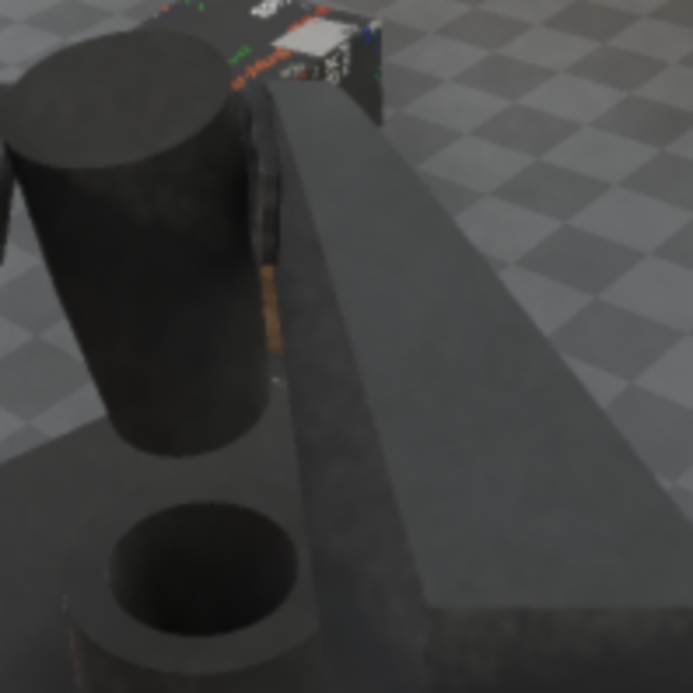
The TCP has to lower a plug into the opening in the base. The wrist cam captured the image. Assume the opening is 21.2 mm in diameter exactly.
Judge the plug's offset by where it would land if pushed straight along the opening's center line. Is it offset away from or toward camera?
Away

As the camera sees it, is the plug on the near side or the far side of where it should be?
the far side

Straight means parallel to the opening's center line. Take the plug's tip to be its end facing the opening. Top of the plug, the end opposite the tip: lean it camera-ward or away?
Away

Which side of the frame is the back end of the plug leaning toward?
Left
